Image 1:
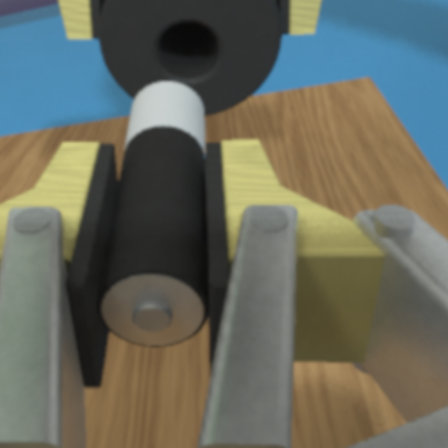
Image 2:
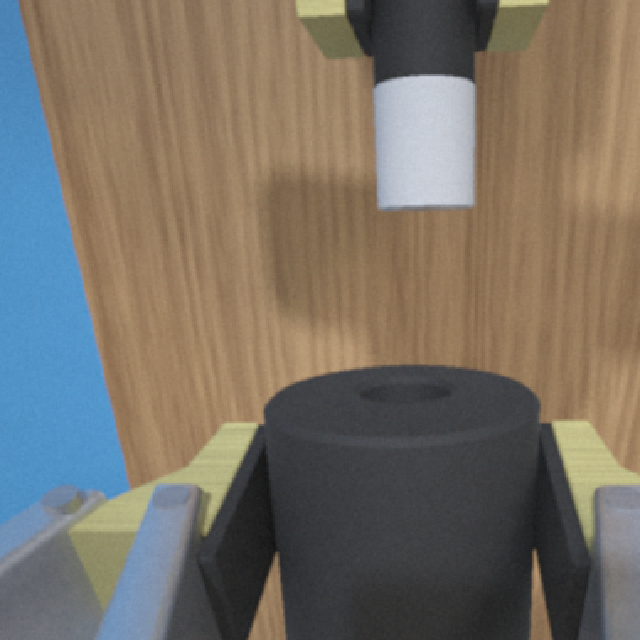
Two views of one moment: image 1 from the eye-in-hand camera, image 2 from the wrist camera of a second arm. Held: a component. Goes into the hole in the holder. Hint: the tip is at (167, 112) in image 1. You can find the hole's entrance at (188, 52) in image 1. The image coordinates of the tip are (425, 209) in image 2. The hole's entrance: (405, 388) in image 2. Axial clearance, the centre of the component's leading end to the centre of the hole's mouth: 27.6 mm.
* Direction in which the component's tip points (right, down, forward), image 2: [0.03, 0.96, 0.28]
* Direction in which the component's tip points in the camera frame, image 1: [0.03, -0.51, 0.86]
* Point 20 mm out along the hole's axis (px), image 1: (187, 93)
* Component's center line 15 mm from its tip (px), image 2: (424, 98)
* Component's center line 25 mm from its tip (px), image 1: (161, 190)
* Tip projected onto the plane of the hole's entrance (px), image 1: (172, 53)
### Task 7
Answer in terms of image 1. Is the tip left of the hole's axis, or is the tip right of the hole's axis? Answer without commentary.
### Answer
Left
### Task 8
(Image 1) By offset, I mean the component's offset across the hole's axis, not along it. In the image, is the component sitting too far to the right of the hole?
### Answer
No
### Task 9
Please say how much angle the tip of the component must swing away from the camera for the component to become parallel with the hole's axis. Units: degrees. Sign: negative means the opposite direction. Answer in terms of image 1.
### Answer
0
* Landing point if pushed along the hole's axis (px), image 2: (428, 387)
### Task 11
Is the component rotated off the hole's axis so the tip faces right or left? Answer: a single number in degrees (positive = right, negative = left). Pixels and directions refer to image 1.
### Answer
0
